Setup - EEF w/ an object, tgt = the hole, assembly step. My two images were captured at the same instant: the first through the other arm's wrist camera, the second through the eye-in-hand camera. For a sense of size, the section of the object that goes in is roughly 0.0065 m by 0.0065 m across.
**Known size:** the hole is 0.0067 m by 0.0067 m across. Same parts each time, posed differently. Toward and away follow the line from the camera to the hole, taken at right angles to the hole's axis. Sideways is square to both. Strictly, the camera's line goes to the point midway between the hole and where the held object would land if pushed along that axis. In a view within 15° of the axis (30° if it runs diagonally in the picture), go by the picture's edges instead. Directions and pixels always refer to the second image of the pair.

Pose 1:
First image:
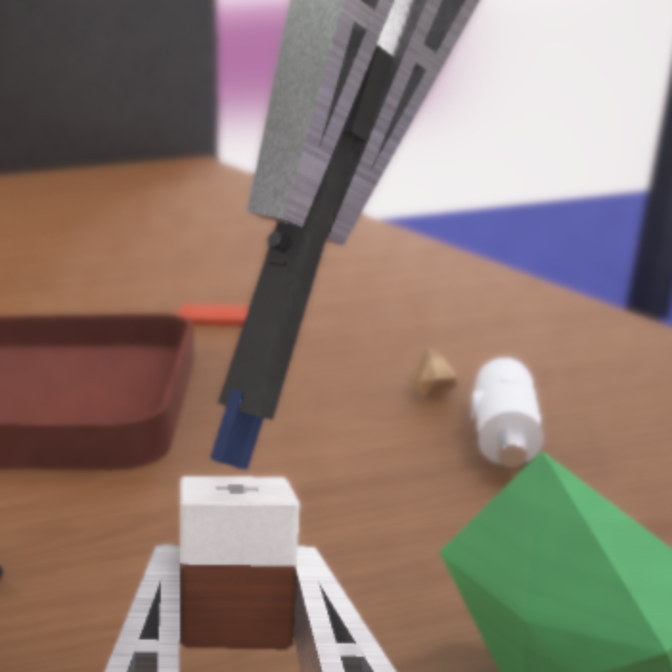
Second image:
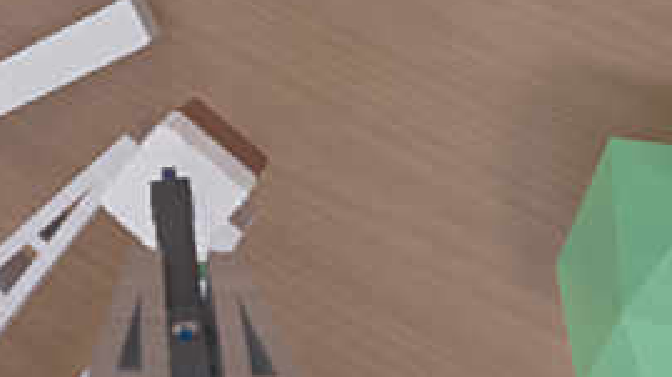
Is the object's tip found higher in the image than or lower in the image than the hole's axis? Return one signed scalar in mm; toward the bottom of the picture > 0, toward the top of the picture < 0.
-3.1

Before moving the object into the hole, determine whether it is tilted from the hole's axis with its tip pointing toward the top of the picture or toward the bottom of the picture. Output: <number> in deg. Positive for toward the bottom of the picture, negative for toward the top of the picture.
-5

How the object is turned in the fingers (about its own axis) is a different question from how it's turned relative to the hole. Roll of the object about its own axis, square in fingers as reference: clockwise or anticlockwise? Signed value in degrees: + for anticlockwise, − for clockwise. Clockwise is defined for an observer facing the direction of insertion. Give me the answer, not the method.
+8

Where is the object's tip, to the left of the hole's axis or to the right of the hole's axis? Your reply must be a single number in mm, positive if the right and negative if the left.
+0.8
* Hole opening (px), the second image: [170, 197]
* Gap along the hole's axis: 3.4 mm

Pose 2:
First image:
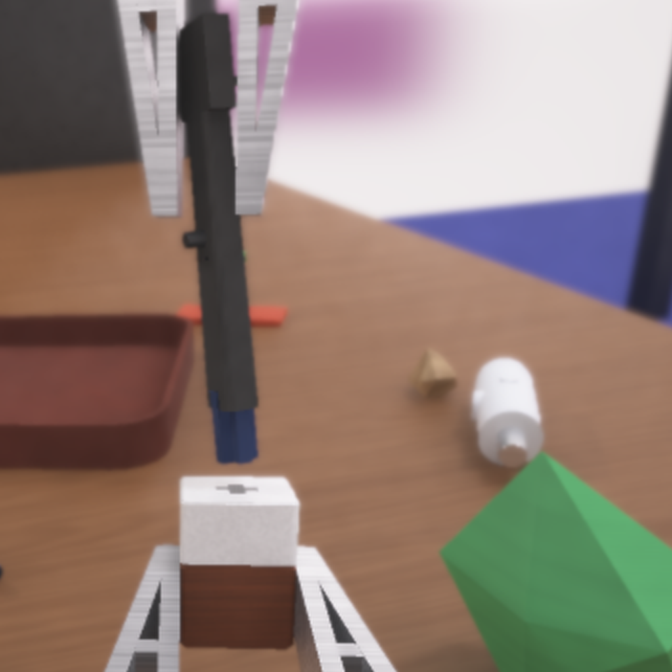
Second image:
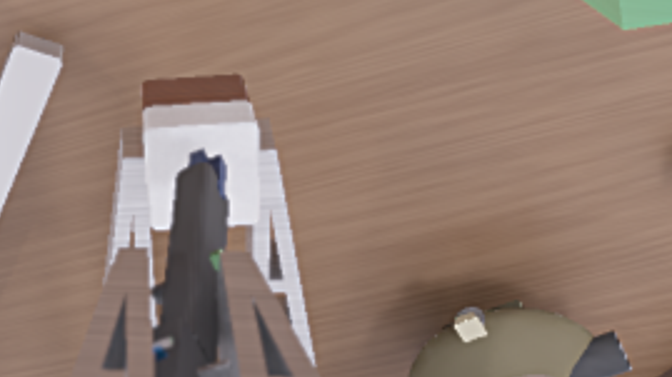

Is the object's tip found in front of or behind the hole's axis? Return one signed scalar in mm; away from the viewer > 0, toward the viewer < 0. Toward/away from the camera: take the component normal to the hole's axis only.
-3.7

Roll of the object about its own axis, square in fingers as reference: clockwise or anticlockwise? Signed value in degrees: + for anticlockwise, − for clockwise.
+29

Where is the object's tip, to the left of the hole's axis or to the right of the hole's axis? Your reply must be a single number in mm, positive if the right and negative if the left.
+0.7
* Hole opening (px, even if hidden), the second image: [202, 178]
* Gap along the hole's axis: 3.9 mm

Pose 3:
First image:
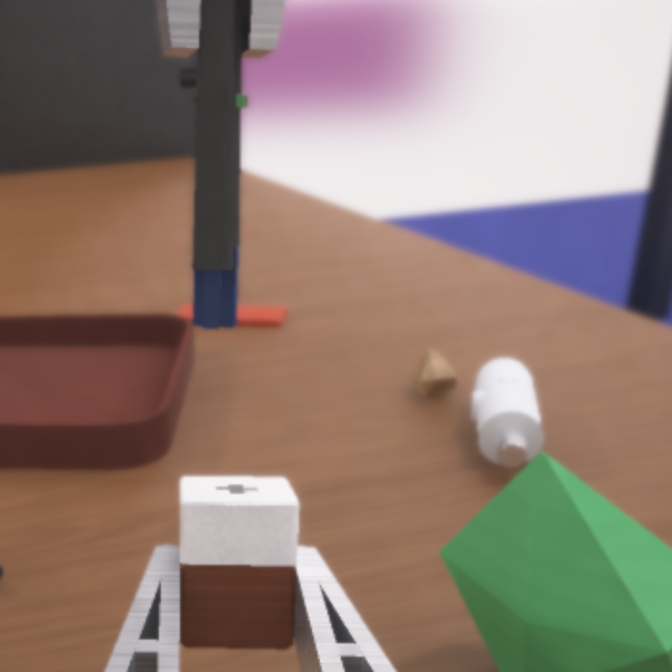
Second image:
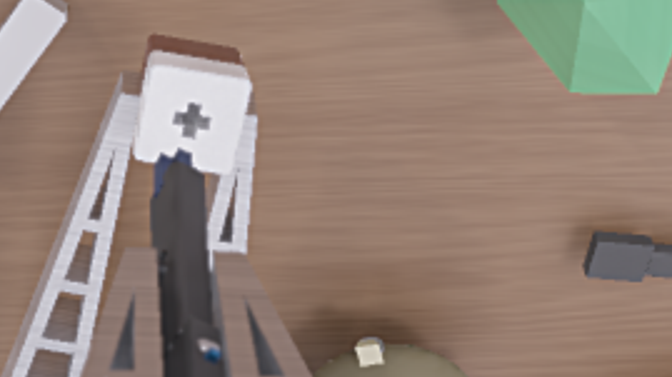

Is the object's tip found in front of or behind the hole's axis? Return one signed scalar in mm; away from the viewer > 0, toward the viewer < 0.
-1.4

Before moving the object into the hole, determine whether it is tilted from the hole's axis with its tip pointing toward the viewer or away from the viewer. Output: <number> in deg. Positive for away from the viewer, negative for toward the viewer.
-5

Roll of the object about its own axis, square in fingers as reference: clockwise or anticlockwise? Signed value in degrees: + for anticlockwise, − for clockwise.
-24

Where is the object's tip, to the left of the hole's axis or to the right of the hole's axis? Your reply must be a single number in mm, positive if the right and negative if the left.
-3.7
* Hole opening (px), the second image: [191, 120]
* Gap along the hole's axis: 25.8 mm

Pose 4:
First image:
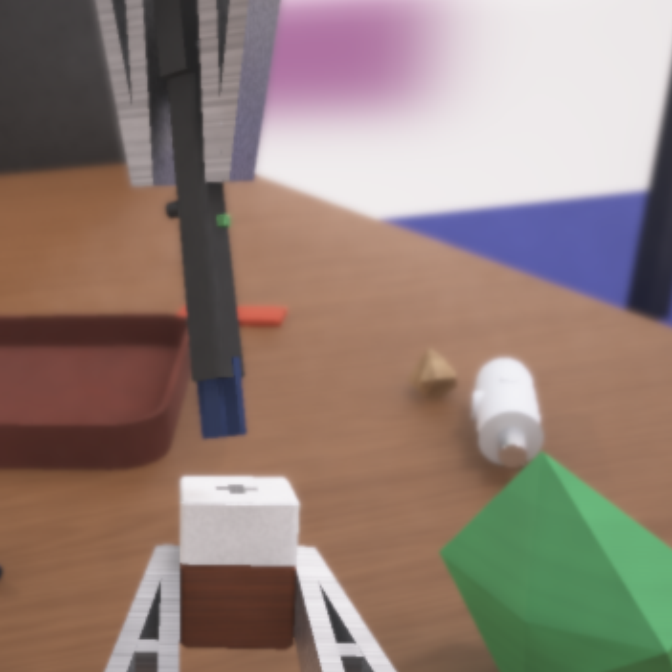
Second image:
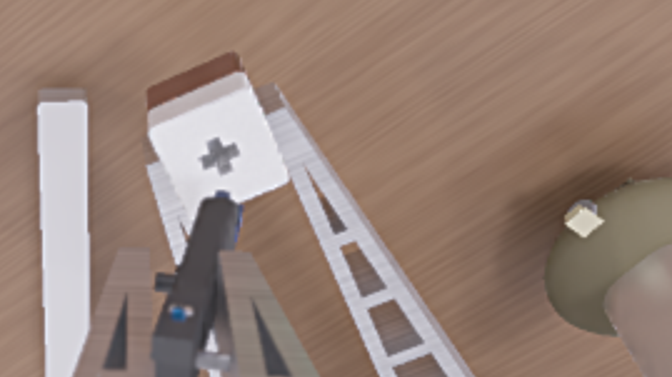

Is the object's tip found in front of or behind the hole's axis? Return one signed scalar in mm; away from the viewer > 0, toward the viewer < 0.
+5.3

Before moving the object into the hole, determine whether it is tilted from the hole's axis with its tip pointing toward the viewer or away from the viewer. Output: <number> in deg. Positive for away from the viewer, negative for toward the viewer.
+8

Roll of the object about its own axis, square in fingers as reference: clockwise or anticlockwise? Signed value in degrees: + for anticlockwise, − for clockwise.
-1

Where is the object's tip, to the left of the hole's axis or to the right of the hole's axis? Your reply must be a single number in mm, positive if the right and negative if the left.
-1.4
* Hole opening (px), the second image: [219, 156]
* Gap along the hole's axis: 9.3 mm

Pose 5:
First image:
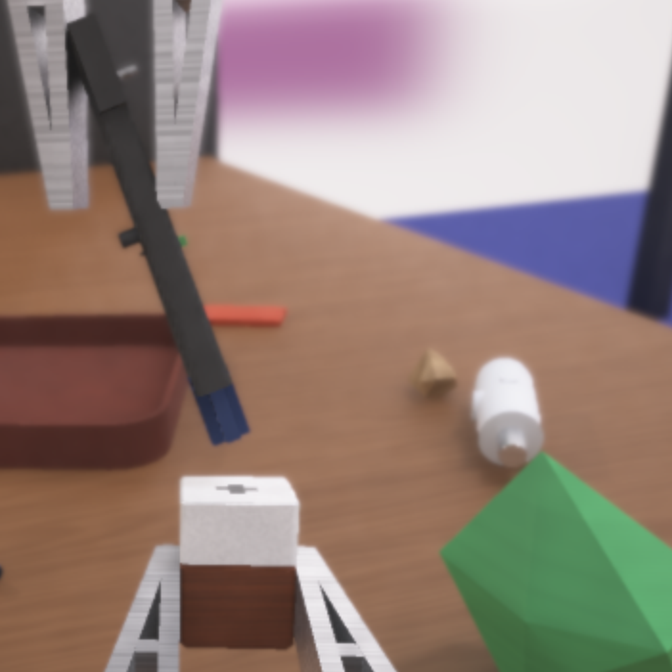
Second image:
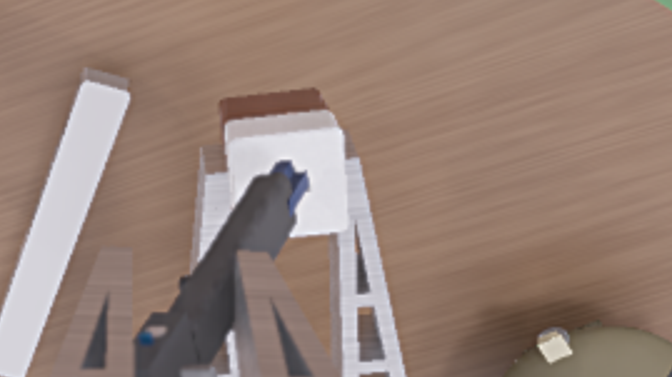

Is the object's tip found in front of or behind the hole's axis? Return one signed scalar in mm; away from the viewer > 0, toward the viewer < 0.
-4.3

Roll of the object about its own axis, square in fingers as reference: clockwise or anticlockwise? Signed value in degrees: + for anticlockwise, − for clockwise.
+16
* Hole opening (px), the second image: [289, 186]
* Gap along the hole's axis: 7.4 mm
